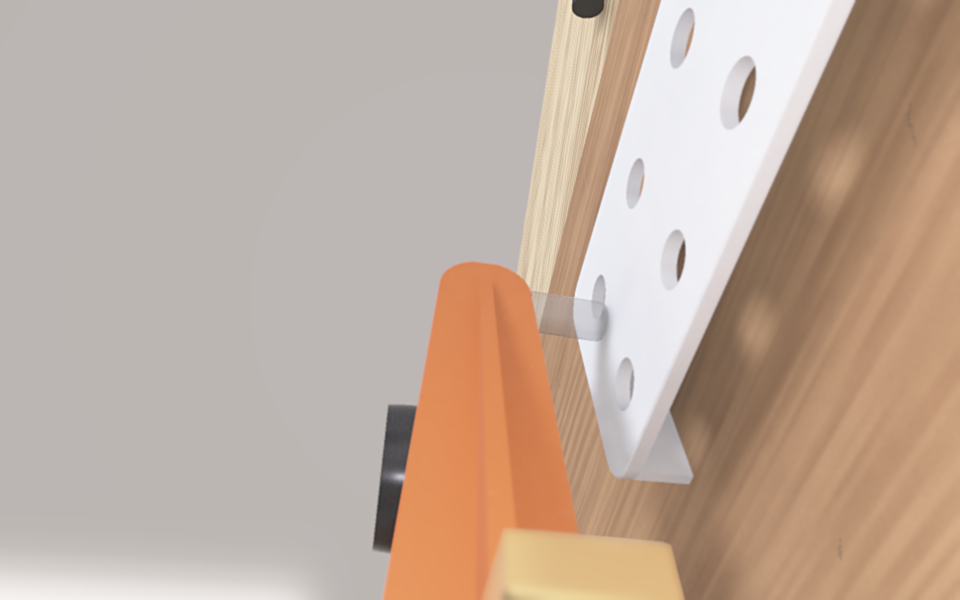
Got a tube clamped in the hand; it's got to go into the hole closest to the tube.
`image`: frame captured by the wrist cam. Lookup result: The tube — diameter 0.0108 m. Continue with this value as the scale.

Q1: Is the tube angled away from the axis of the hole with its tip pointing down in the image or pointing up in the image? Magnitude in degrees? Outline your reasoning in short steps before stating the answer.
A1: Tip at x=601, y=322
10 mm back along its center line: x=566, y=316
If it were straight, that would be at x=565, y=318
The difference has a component of 1.7 px up in the image
At about 3.73 px/mm, that's 1.7 / 3.73 = 0.5 mm
Its rear end leans asin(0.5 / 10) = 3° that way, so its tip points down in the image
Answer: 3° down

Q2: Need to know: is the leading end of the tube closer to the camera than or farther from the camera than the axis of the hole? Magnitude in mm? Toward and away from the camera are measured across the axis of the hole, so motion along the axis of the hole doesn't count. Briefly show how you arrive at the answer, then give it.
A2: Tip at x=601, y=322, hole at x=598, y=297
Gap along the axis ≈ 0.8 mm
Pushed straight in, it lands at x=604, y=322
Its miss has a component of 9.0 px closer to the camera
Scale that way ≈ 1.09 px/mm
Offset = 9.0 / 1.09 = 8.3 mm
Answer: 8.3 mm closer

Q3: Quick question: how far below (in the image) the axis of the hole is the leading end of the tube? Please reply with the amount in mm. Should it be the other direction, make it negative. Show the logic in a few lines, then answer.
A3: Tip at x=601, y=322, hole at x=598, y=297
Gap along the axis ≈ 0.8 mm
Pushed straight in, it lands at x=604, y=322
Its miss has a component of 24.6 px down in the image
Scale that way ≈ 3.62 px/mm
Offset = 24.6 / 3.62 = 6.8 mm
Answer: 6.8

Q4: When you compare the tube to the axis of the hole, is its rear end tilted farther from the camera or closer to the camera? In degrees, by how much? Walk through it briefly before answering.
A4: Tip at x=601, y=322
10 mm back along its center line: x=566, y=316
If it were straight, that would be at x=565, y=318
The difference has a component of 0.3 px closer to the camera
At about 0.93 px/mm, that's 0.3 / 0.93 = 0.3 mm
Its rear end leans asin(0.3 / 10) = 2° that way, so its tip points farther from the camera
Answer: 2° closer

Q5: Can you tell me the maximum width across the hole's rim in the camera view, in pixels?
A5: 45

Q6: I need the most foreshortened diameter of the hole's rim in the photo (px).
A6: 13

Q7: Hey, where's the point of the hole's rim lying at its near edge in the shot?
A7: x=605, y=297

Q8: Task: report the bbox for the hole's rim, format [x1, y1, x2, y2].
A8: [591, 274, 605, 319]

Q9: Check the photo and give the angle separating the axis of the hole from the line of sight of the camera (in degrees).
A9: 73

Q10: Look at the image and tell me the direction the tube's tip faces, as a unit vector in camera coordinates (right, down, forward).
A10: [0.98, 0.15, 0.15]
